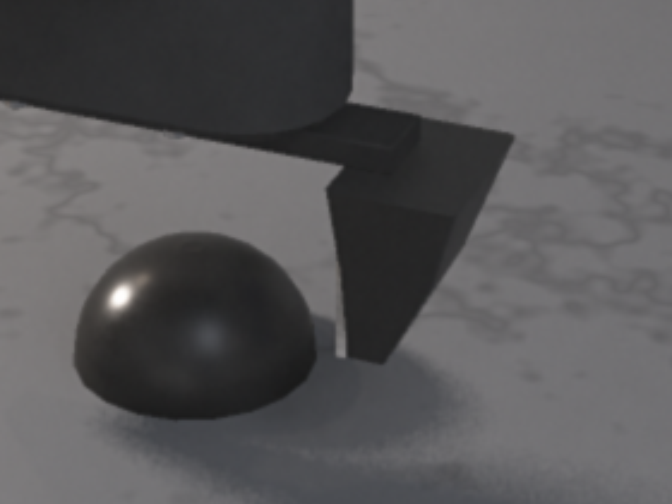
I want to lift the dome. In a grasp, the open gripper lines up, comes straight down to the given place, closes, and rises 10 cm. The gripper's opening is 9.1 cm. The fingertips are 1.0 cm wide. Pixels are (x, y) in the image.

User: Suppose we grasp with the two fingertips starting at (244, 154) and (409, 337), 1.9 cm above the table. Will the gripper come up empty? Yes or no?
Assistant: Yes
